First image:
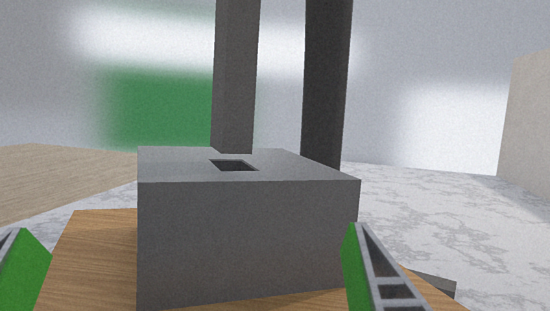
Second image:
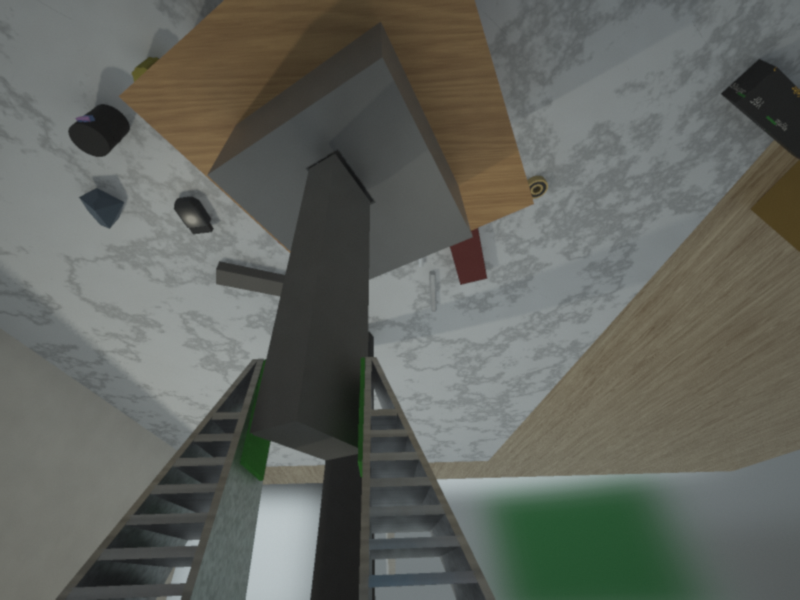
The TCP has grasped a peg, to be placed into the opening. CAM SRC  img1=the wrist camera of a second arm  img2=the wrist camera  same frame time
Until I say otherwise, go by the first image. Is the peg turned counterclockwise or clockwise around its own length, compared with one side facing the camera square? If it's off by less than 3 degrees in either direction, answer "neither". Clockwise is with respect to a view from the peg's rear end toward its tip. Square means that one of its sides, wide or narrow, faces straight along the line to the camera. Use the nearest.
counterclockwise
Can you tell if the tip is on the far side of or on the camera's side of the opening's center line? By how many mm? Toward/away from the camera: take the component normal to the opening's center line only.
4.8 mm to the camera's side
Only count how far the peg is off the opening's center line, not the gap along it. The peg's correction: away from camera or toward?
Away from the camera.
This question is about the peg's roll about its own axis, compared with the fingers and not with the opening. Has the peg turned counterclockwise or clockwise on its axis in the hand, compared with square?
counterclockwise
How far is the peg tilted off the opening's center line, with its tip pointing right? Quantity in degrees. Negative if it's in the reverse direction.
0
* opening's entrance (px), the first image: [232, 164]
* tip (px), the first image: [229, 149]
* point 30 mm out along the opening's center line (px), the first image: [235, 104]
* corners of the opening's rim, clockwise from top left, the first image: [209, 159], [241, 159], [258, 170], [222, 170]
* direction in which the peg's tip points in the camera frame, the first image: [-0.07, 0.99, 0.14]
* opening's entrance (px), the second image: [342, 185]
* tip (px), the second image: [340, 186]
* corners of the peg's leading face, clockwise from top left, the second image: [308, 168], [334, 153], [370, 201], [346, 213]
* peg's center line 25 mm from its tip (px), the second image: [337, 219]
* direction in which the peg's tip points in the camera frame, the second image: [-0.03, -0.77, 0.64]
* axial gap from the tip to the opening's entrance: 8.2 mm
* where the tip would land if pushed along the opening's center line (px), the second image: [341, 176]
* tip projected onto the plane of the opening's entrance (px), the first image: [229, 166]
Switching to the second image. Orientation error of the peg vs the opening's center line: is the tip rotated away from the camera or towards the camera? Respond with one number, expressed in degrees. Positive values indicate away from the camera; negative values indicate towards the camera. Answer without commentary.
0
